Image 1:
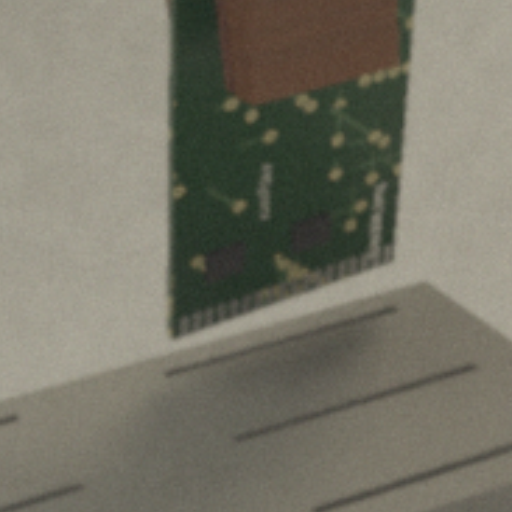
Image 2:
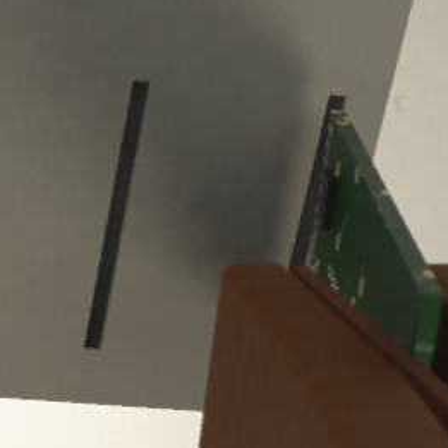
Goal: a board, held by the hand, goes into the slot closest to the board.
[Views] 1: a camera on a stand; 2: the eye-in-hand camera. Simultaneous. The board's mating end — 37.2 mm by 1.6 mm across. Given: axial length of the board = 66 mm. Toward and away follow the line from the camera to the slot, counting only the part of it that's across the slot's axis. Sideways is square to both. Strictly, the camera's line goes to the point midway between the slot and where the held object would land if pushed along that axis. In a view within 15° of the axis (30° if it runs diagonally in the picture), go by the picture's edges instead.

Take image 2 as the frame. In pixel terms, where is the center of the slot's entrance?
(305, 233)
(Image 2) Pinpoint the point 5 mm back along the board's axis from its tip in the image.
(320, 265)
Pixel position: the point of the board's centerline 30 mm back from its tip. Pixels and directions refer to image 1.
(290, 140)
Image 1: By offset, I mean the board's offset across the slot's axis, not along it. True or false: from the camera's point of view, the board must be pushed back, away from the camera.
True
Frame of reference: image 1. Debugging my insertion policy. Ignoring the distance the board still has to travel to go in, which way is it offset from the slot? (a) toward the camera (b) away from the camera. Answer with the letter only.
a
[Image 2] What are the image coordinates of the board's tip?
(316, 253)
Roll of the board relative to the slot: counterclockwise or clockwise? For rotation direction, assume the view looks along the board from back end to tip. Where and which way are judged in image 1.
counterclockwise
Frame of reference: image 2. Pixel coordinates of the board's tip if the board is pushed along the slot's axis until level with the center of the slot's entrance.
(290, 231)
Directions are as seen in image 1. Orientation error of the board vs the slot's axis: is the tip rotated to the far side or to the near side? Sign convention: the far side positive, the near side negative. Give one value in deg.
19.2
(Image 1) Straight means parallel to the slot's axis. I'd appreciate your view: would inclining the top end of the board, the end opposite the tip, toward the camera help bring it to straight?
No
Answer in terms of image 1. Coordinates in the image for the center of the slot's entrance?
(283, 340)
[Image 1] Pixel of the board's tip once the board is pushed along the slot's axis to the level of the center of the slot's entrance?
(288, 345)
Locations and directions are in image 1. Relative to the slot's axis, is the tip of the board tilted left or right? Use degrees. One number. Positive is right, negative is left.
-6.6
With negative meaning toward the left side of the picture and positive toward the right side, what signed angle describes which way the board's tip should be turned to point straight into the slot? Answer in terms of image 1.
+6.6°
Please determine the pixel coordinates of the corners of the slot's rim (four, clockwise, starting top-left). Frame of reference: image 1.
(162, 371), (392, 305), (398, 310), (167, 376)
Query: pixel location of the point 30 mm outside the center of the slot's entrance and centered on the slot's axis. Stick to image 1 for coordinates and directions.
(262, 153)
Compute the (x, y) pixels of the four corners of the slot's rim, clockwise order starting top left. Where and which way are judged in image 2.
(330, 95), (346, 96), (282, 361), (267, 360)
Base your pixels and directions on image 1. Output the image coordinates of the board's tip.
(282, 298)
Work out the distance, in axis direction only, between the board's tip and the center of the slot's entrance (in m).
0.0077 m
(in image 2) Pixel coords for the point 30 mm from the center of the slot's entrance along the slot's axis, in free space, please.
(428, 331)
